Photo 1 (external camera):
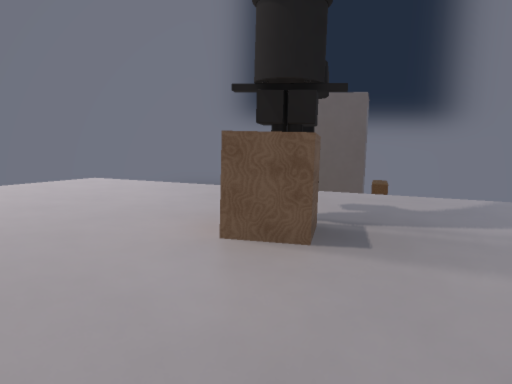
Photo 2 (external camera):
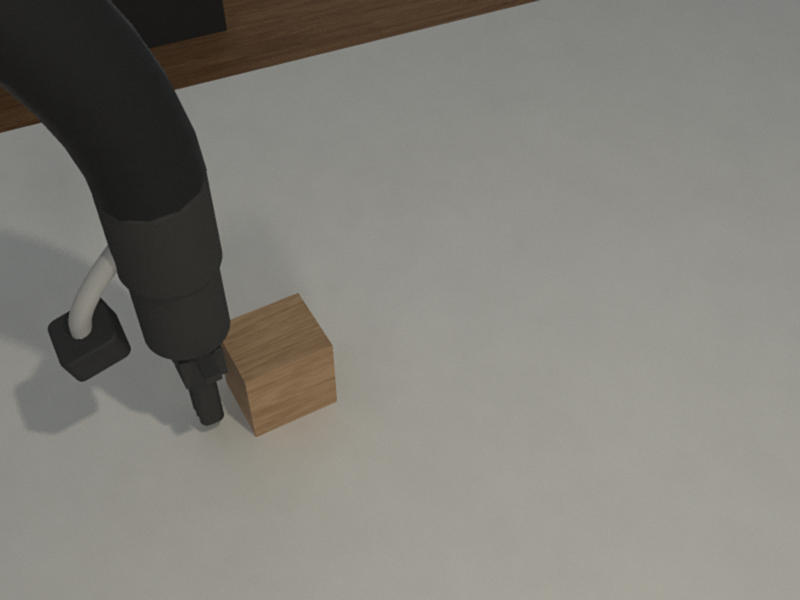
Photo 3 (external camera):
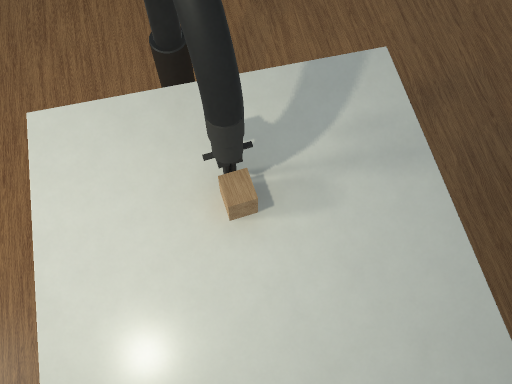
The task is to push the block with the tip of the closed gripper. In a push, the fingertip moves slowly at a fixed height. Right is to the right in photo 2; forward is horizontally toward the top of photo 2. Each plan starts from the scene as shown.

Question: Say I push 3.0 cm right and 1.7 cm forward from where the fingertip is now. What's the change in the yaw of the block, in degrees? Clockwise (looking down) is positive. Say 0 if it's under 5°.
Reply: 0

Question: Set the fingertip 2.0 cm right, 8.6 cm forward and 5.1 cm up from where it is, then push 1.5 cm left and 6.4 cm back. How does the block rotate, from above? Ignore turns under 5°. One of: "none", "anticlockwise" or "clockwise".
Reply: anticlockwise

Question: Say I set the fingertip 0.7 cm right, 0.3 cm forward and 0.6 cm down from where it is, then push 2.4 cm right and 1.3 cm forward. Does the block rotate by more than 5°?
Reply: No

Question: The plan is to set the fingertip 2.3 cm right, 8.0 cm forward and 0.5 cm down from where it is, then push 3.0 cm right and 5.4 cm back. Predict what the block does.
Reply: It slides along with almost no turn.

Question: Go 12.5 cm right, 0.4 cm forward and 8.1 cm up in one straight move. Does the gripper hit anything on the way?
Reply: Yes.

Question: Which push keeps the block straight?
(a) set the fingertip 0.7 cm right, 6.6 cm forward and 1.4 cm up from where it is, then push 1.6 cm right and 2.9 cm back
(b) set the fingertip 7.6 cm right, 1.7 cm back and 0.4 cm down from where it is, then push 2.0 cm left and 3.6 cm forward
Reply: (b)

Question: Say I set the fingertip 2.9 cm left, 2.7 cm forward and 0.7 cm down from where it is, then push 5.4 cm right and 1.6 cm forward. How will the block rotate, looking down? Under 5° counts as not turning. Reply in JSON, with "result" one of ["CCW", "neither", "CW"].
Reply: {"result": "CW"}

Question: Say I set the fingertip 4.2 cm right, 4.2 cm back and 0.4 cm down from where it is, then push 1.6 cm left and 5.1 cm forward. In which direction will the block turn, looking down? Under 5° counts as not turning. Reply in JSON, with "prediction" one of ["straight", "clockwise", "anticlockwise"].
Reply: {"prediction": "clockwise"}

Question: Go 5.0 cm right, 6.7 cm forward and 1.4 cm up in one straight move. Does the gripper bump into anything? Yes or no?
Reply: Yes

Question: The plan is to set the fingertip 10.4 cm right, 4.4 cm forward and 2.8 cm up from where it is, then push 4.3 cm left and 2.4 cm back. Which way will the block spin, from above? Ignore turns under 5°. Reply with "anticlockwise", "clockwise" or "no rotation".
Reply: clockwise

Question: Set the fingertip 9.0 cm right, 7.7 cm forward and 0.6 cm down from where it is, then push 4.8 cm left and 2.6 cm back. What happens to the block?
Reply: It slides, and turns counterclockwise by about 25° (seen from above).

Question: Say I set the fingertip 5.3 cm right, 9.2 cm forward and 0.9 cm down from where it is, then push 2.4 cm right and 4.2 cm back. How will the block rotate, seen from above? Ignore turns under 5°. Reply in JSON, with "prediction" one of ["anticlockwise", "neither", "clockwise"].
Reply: {"prediction": "clockwise"}

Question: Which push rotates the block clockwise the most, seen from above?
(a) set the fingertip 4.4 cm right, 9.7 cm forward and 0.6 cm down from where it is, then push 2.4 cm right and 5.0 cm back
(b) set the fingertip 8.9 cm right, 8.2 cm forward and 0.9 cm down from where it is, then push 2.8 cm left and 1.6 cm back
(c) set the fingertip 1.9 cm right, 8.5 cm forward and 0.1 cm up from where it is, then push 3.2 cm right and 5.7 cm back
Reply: (a)
